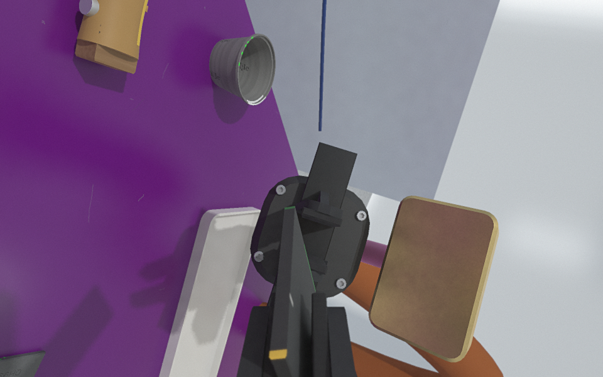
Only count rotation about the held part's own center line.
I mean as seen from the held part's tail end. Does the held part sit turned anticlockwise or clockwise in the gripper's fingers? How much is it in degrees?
Anticlockwise, 11 deg

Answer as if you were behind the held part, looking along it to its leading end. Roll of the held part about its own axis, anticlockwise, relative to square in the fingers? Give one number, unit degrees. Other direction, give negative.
11
